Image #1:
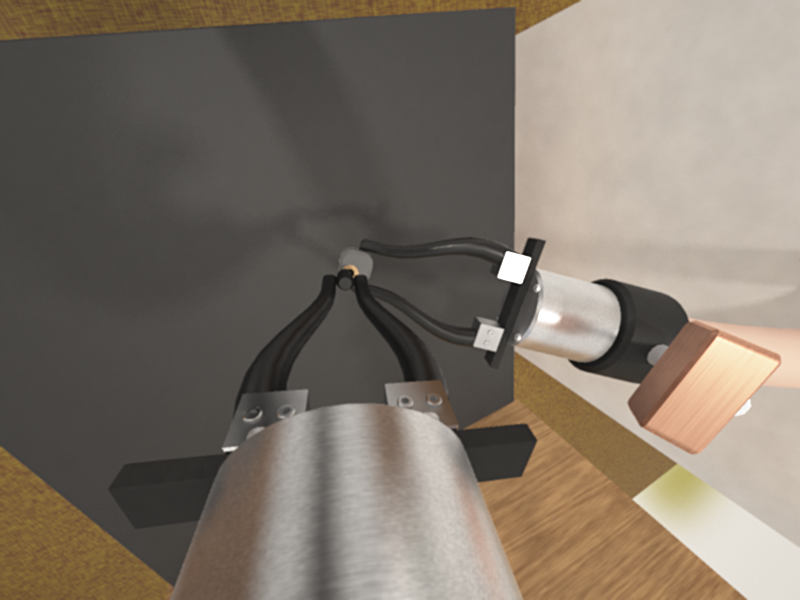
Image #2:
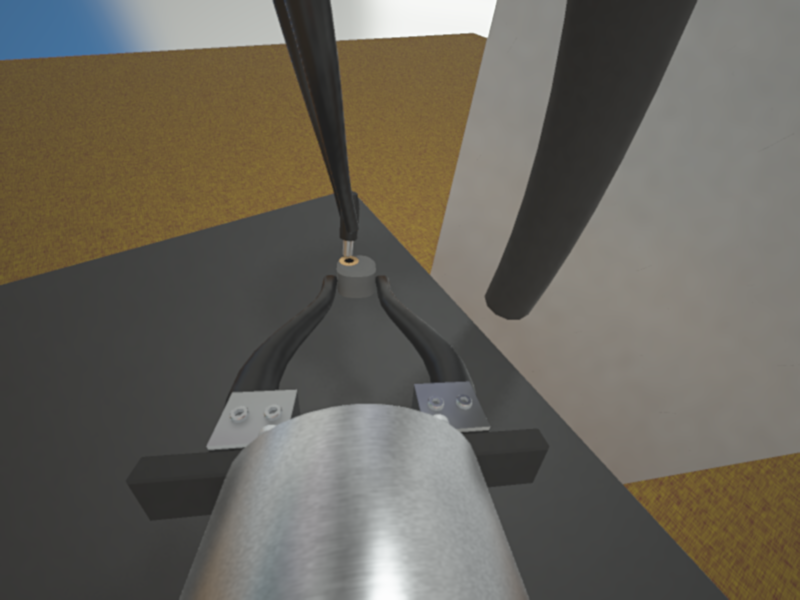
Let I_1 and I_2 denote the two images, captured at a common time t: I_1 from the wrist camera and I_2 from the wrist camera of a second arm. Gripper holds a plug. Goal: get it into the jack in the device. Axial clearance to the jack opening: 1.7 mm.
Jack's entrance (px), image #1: (350, 273)
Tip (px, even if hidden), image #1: (344, 274)
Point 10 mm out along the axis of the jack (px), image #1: (350, 276)
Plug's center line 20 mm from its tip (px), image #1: (345, 279)
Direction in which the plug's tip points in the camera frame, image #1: [-0.18, -0.22, 0.96]
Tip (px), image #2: (347, 255)
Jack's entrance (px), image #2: (349, 260)
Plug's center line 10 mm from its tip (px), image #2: (348, 239)
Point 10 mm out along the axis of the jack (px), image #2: (348, 244)
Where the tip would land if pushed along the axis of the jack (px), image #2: (347, 258)
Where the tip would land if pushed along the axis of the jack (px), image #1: (344, 273)

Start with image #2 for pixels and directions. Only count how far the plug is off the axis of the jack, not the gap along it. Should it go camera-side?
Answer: Yes.

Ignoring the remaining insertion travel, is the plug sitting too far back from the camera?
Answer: Yes.

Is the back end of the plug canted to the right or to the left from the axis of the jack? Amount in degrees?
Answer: 4° right
